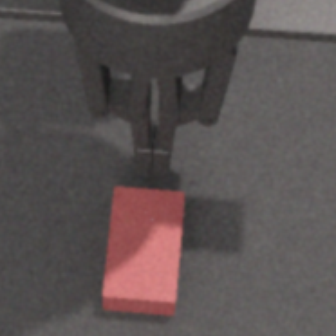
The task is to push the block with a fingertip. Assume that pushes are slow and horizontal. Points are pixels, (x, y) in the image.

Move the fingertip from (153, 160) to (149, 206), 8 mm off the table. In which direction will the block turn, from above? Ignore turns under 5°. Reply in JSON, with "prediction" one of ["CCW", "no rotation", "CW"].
{"prediction": "no rotation"}
